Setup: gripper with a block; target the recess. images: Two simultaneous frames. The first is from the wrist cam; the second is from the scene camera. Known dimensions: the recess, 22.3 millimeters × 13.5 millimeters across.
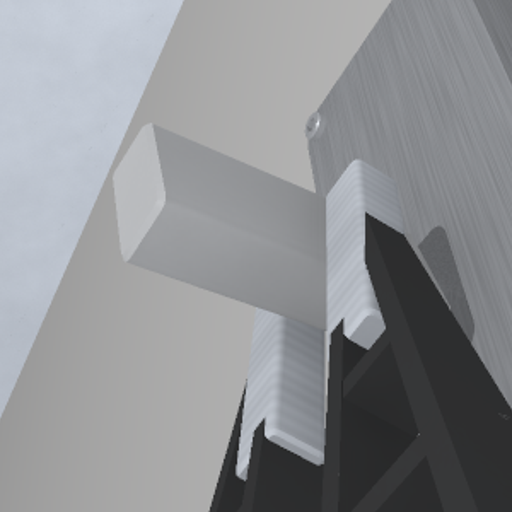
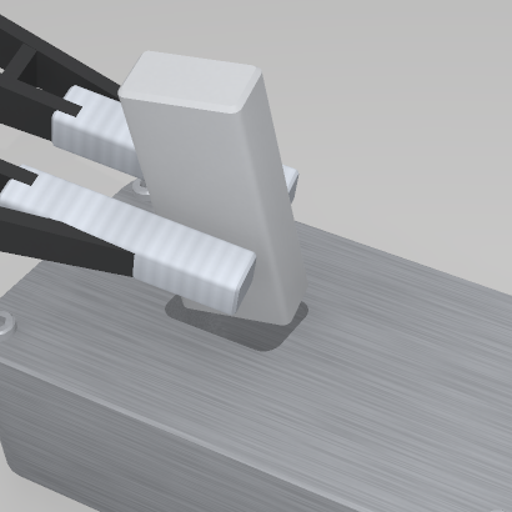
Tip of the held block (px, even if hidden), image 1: (412, 295)
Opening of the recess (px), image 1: (433, 302)
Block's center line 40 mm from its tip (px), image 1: (178, 204)
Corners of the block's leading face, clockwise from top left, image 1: (410, 237), (452, 314), (415, 358), (378, 278)
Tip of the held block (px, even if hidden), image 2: (246, 296)
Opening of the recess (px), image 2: (236, 309)
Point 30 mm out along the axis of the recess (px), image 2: (214, 163)
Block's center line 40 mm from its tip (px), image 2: (197, 112)
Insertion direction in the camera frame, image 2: [0.02, 0.71, 0.70]
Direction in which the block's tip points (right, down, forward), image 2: [0.08, 0.63, 0.77]
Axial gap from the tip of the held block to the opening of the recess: 2 mm
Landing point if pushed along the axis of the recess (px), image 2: (248, 308)
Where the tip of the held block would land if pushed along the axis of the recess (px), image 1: (426, 299)
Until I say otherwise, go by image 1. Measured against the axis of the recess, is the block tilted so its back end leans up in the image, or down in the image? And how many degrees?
Up, 5°
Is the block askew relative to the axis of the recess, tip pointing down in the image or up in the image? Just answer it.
Down
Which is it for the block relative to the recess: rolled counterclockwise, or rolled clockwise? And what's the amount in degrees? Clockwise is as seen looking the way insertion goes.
Counterclockwise, 12°
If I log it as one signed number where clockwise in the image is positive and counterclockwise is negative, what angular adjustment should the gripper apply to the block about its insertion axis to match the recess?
12°
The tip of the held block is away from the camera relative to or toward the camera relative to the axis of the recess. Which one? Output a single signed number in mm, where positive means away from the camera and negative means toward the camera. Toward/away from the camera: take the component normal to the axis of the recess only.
2
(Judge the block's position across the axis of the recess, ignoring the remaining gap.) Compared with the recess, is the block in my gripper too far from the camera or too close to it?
It's too far from the camera.
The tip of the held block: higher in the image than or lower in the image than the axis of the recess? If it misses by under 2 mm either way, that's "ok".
ok
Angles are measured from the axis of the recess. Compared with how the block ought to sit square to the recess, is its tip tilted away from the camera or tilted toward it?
Away from the camera
